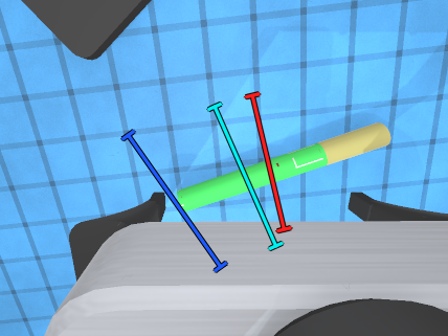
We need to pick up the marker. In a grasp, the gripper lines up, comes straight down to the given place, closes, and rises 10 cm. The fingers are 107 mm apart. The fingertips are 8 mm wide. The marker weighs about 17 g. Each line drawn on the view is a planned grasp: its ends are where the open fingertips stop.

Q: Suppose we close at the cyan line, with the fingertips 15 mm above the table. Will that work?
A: No
